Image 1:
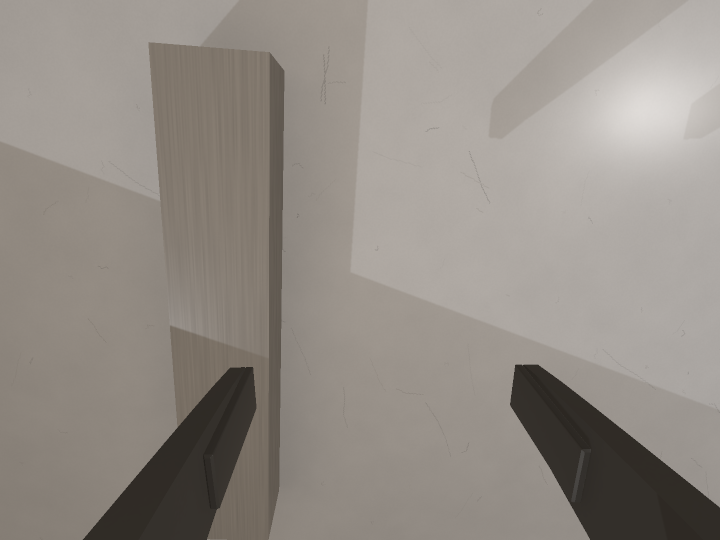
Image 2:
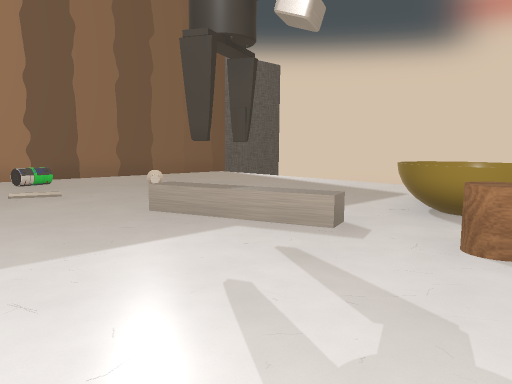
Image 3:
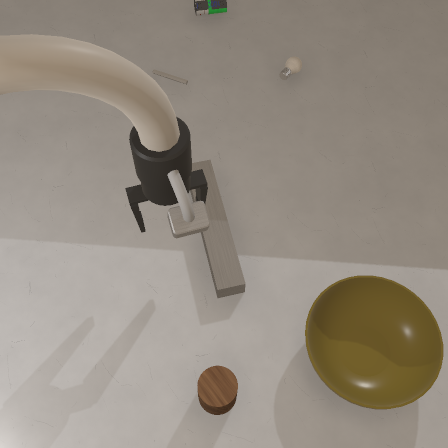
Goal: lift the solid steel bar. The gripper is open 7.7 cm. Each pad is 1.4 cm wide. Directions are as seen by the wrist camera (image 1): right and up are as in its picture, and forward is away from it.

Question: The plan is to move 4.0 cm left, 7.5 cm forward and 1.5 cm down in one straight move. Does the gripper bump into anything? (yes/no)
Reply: yes

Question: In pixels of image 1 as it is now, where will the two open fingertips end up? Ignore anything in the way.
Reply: (215, 372) and (372, 370)
